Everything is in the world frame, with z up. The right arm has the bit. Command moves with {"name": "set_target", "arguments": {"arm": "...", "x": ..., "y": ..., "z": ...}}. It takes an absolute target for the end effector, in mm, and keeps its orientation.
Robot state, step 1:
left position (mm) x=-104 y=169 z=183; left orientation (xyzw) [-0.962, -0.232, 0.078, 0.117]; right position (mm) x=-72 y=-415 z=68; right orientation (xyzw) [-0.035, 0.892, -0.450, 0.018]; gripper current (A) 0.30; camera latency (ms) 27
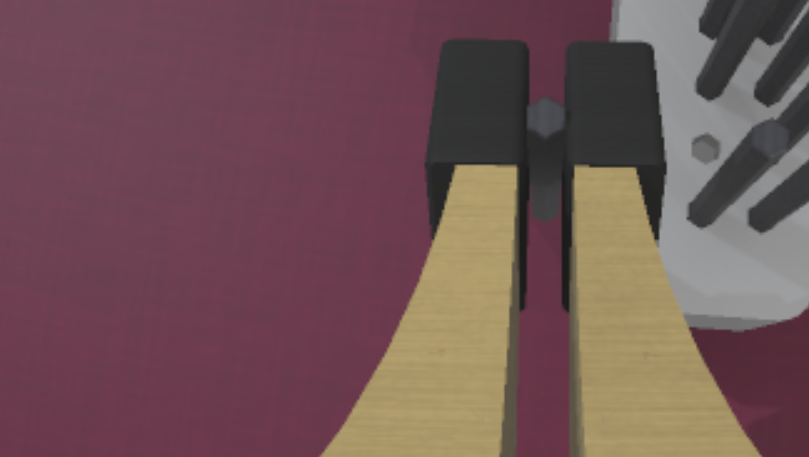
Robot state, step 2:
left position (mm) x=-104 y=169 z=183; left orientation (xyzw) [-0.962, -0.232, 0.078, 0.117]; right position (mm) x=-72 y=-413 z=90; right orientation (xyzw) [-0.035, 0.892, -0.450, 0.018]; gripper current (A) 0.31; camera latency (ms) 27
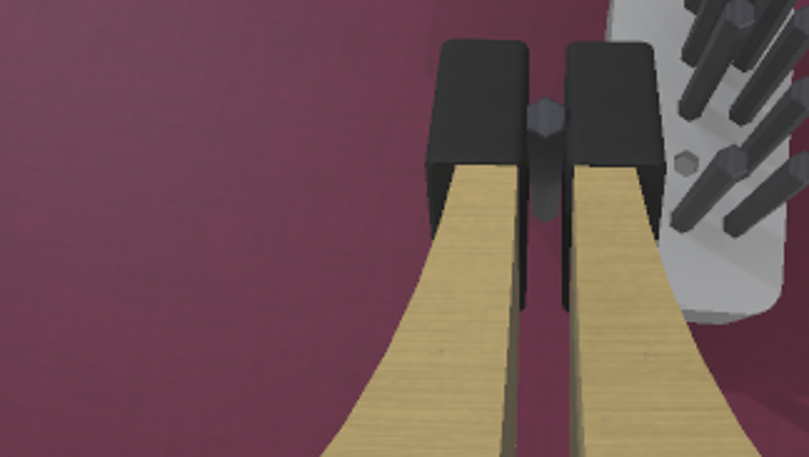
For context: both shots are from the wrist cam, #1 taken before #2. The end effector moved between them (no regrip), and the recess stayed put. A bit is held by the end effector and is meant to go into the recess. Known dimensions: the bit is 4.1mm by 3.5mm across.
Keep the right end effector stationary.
{"name": "set_target", "arguments": {"arm": "right", "x": -72, "y": -413, "z": 90}}
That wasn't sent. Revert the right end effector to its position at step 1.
{"name": "set_target", "arguments": {"arm": "right", "x": -72, "y": -415, "z": 68}}
